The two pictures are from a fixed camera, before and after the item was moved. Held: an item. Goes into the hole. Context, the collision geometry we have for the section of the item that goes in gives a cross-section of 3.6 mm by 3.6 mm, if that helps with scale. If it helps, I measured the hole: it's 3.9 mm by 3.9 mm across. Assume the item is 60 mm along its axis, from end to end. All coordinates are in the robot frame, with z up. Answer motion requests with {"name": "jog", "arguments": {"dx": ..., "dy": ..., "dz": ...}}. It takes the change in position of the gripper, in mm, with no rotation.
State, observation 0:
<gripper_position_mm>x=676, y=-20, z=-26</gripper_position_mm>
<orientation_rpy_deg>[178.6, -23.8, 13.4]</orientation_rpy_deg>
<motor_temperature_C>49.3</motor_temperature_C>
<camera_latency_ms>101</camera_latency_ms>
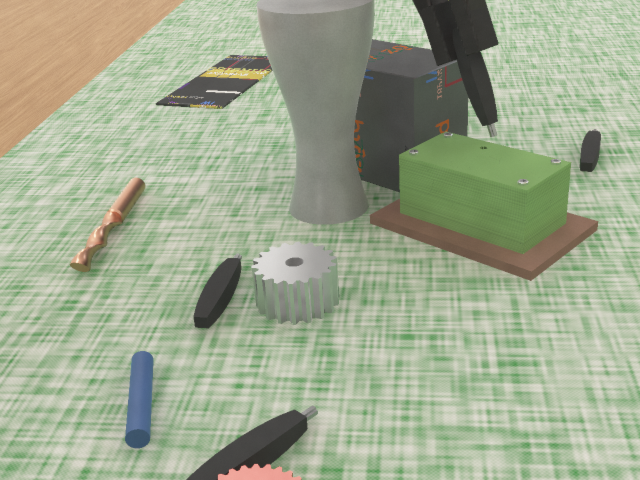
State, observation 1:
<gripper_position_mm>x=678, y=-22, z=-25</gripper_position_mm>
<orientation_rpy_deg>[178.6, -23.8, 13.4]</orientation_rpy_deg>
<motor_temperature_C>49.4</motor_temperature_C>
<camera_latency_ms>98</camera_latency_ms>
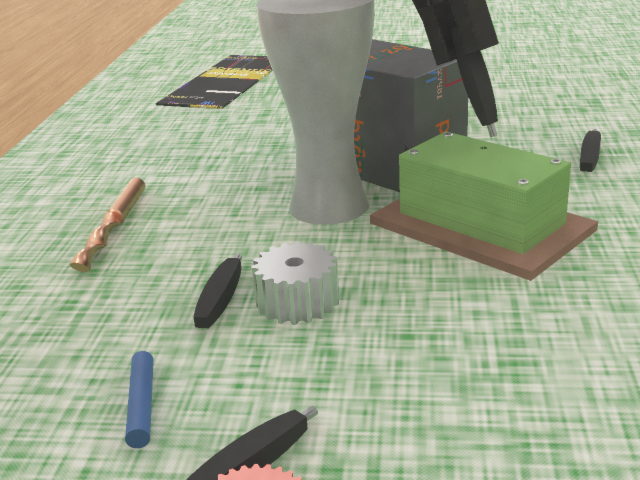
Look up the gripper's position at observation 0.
x=676, y=-20, z=-26
